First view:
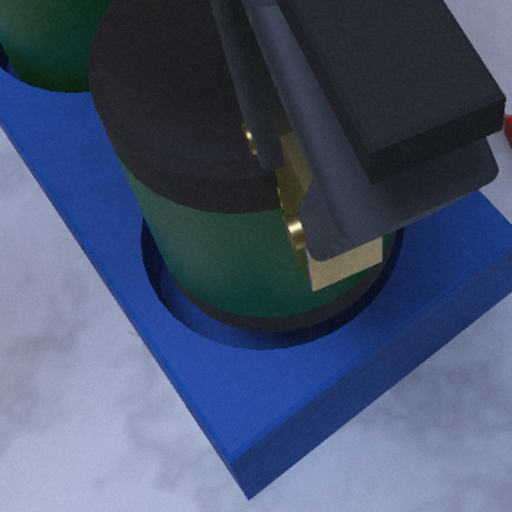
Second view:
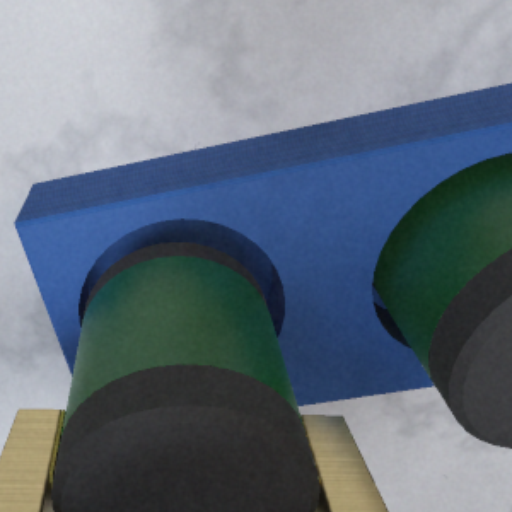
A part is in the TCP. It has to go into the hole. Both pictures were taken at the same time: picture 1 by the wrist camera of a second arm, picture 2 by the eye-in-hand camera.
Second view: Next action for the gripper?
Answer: It's lined up and straight, so slide it straight in.
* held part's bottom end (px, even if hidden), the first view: [280, 223]
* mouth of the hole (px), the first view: [273, 221]
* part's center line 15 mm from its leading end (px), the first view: [272, 188]
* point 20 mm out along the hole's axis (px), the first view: [262, 175]
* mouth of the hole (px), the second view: [181, 318]
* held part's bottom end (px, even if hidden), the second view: [175, 324]
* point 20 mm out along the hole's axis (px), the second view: [184, 361]
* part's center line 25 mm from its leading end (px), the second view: [178, 380]
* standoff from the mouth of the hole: 1.3 mm
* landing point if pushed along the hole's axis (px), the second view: [175, 321]
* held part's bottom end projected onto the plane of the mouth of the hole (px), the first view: [281, 225]
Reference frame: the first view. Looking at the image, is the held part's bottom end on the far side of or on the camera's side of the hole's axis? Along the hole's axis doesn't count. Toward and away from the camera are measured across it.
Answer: camera's side
